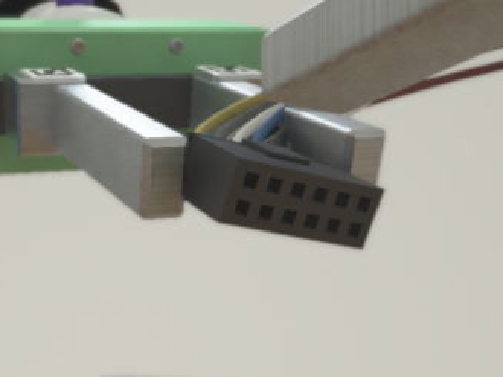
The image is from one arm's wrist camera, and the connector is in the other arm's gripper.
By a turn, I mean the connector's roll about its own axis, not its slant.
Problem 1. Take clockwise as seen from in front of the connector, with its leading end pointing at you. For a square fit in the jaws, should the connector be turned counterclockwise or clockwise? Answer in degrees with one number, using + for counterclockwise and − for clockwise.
13.3
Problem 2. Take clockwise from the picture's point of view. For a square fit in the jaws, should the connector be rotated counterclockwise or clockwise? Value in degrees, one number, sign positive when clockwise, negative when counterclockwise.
-13.3
